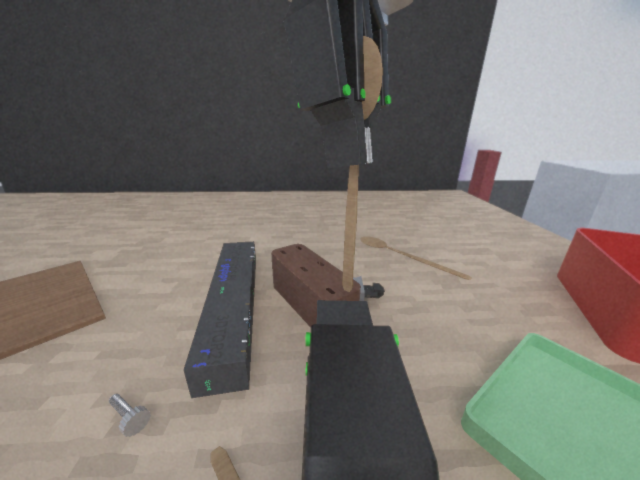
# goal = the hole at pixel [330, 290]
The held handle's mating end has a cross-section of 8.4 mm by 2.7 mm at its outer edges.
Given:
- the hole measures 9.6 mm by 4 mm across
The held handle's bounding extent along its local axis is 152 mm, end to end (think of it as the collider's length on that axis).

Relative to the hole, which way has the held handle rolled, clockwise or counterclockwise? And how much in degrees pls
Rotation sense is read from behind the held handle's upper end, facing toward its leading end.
Can't tell exactly from this view: somewhere between 10 degrees counterclockwise and 48 degrees counterclockwise. I'd look again from closer, or from another side.
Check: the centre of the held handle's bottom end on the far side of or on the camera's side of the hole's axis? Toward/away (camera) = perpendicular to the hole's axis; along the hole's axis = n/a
camera's side
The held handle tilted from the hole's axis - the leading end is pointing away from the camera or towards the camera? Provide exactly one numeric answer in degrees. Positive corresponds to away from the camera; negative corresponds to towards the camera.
-4
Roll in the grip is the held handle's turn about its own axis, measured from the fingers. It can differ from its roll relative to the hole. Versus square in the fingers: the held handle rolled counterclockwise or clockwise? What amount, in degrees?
Hard to tell from this view: probably between 24 degrees clockwise and 14 degrees counterclockwise. I'd look again from closer, or from another side.
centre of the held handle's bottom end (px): (347, 290)
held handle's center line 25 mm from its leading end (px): (348, 258)
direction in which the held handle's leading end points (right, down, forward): [-0.02, 0.94, 0.35]
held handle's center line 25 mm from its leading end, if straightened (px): (349, 259)
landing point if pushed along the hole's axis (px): (346, 302)
